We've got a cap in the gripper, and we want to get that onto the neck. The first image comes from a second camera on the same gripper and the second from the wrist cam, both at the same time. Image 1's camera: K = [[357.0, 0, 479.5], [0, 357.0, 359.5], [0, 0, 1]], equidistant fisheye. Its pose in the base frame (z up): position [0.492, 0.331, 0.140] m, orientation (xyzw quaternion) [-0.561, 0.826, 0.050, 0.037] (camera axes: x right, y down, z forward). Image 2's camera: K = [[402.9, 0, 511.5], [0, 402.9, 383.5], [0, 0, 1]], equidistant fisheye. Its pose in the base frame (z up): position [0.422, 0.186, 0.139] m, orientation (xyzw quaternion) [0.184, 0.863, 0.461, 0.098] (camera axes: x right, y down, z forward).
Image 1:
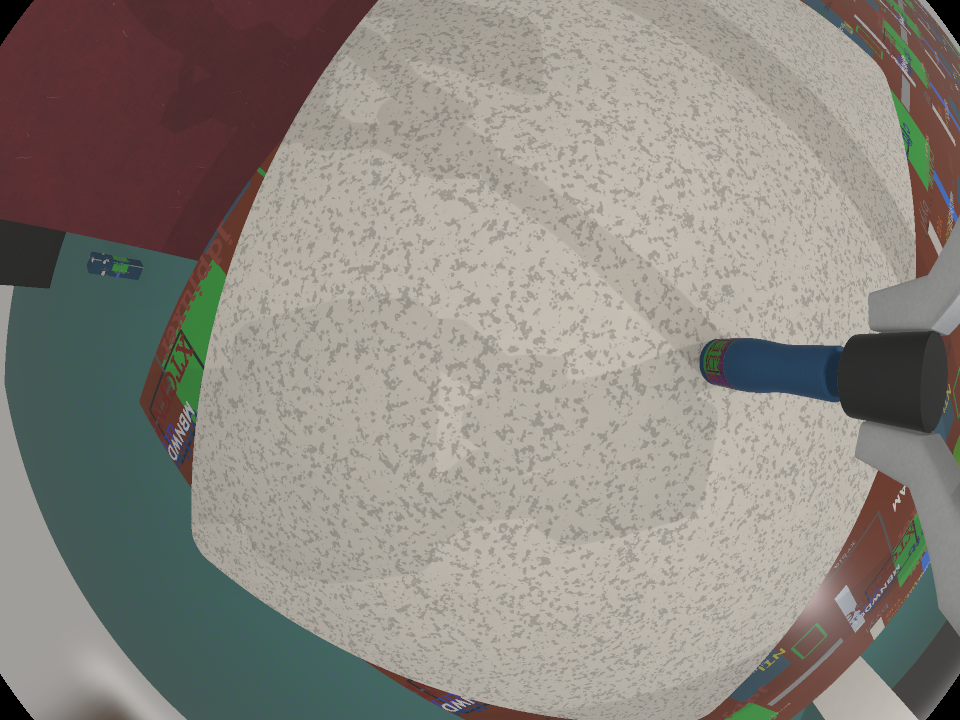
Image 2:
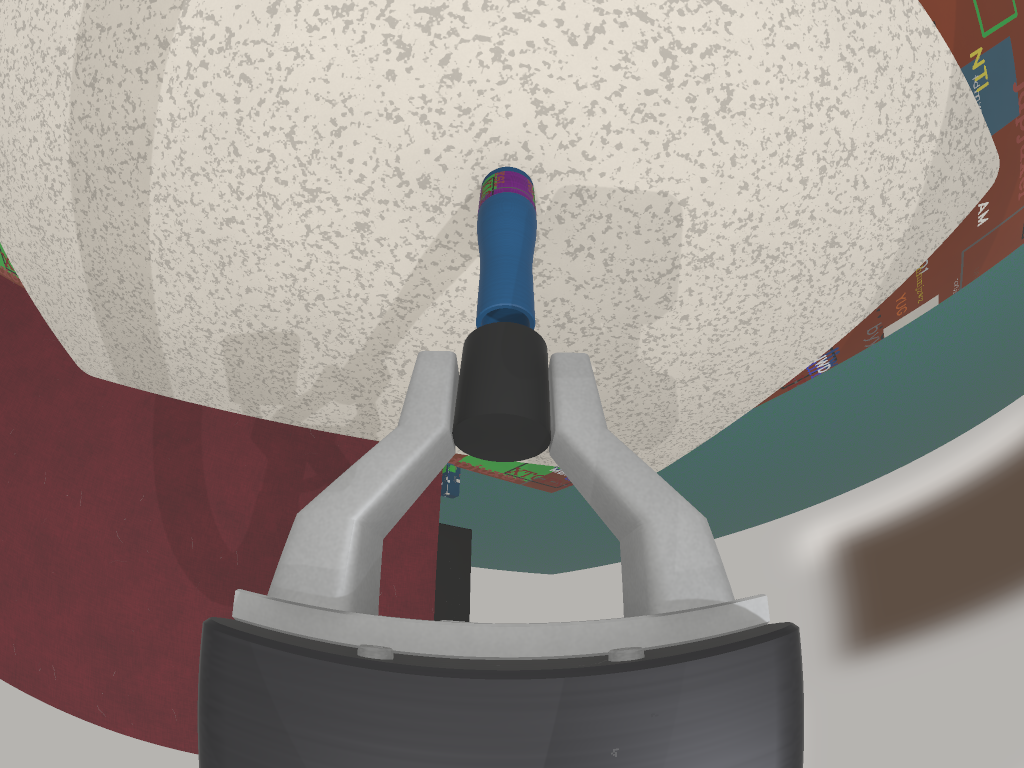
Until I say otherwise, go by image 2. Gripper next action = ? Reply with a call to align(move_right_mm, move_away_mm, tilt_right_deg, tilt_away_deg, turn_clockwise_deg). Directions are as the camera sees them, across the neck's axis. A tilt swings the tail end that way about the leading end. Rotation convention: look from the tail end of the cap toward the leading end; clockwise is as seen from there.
align(0.0, -0.8, 1, 3, 0)
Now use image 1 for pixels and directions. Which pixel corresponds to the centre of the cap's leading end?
(857, 376)
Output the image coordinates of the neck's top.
(838, 374)
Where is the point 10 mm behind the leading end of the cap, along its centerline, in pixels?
(887, 378)
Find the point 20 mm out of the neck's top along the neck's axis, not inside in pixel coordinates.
(894, 380)
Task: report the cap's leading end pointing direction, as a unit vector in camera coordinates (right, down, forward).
[0.06, -0.02, 1.00]
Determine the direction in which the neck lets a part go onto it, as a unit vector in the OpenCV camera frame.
[0.12, -0.04, 0.99]
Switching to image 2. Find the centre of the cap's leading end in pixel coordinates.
(505, 351)
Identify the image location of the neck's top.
(505, 325)
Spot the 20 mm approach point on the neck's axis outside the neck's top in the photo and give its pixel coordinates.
(504, 392)
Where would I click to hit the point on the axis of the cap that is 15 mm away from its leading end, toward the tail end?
(502, 402)
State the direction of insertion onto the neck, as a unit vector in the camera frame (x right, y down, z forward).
[0.00, -0.83, 0.56]
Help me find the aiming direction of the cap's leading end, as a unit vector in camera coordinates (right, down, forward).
[0.02, -0.80, 0.60]
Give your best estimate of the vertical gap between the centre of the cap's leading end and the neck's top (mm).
8
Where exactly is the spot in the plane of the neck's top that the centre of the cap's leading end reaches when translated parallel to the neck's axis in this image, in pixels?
(505, 327)
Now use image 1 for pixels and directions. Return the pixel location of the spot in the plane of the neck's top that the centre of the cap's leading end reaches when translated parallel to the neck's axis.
(837, 374)
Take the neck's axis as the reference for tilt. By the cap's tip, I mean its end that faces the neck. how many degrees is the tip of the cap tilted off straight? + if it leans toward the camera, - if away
+3°
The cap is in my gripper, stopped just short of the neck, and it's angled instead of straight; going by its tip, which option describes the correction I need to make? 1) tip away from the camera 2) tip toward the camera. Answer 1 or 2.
1
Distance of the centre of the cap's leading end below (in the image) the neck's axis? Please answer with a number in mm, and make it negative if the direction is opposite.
0
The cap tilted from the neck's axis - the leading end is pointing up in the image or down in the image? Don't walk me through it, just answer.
down
